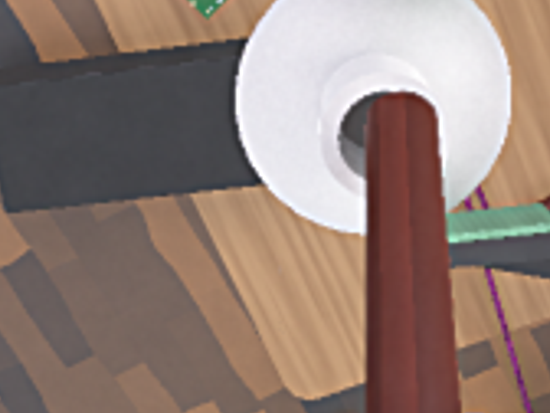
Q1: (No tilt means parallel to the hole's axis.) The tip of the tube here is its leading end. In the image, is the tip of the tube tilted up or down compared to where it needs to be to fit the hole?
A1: up

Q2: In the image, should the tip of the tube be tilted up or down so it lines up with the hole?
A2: down

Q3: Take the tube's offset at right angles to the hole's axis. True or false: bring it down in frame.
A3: True

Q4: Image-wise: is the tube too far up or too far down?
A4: Too far up

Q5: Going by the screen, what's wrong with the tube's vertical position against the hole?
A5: It's high

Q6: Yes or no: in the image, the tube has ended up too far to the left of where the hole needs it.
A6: No

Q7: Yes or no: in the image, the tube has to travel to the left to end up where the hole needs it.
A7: Yes
